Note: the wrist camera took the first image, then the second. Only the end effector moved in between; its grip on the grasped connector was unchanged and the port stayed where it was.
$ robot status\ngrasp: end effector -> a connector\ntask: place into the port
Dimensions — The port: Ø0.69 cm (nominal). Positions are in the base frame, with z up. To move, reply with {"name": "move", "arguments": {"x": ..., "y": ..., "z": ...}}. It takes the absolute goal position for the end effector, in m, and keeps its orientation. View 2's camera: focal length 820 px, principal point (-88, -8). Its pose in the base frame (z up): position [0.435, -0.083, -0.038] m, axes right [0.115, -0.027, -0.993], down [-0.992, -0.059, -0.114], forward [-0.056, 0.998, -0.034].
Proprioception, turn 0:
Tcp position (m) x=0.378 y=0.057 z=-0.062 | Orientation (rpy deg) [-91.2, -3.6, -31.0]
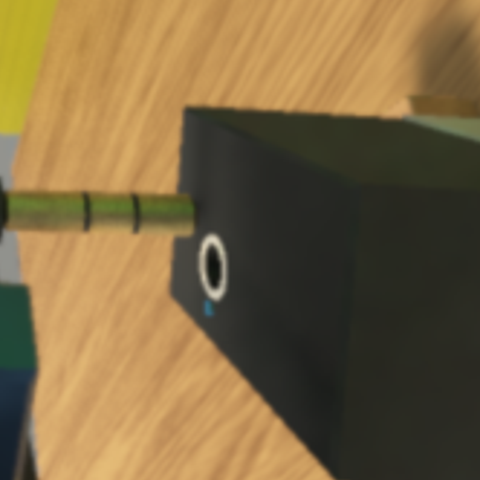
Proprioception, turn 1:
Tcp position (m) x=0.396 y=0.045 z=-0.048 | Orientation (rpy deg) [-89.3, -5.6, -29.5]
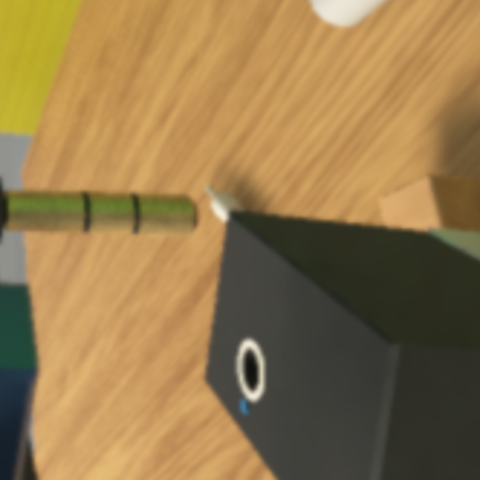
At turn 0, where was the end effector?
x=0.378 y=0.057 z=-0.062
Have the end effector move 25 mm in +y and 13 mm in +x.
{"name": "move", "arguments": {"x": 0.409, "y": 0.070, "z": -0.048}}
